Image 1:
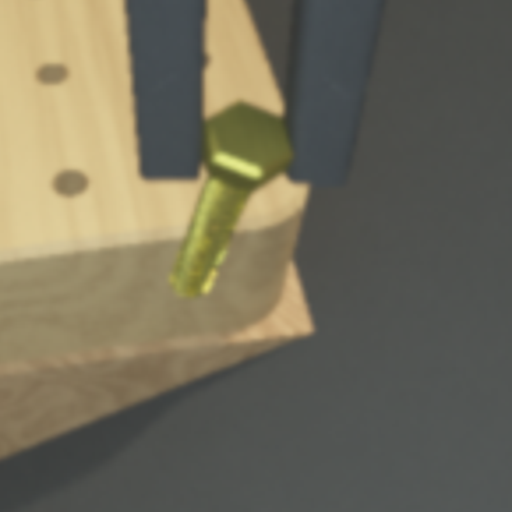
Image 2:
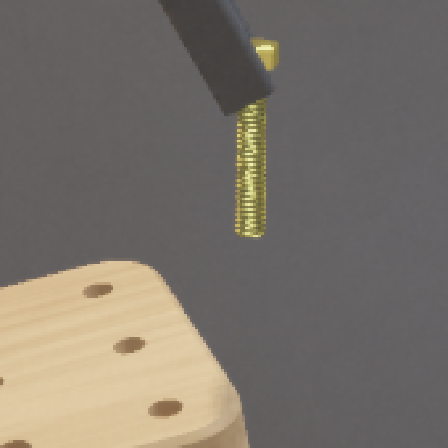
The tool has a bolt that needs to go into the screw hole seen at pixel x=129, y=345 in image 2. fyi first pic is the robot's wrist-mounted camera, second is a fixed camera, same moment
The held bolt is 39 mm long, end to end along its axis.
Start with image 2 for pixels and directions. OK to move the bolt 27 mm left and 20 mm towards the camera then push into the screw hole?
No. Swing the bolt's rear end 10° left and 7° towards the camera, pivoting on its leading end. Then make that move, and guide it straight in.
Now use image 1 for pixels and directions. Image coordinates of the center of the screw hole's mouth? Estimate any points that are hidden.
(70, 182)
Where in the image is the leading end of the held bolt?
(189, 280)
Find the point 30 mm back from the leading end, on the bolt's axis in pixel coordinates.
(233, 175)
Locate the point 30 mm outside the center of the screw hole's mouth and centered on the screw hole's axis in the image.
(60, 51)
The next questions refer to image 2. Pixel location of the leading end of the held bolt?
(250, 233)
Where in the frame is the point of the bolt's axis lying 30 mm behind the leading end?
(252, 87)
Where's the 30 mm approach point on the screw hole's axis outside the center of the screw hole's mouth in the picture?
(101, 207)
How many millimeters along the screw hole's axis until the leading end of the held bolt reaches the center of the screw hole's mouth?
10 mm
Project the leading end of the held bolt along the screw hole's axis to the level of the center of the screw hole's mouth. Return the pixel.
(258, 276)
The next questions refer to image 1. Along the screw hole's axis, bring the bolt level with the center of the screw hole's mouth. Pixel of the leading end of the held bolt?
(186, 317)
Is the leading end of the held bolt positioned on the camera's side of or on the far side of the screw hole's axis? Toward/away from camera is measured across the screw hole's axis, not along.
Camera's side
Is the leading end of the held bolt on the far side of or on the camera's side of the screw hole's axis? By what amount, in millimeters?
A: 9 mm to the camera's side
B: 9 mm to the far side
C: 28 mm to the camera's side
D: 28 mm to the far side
C
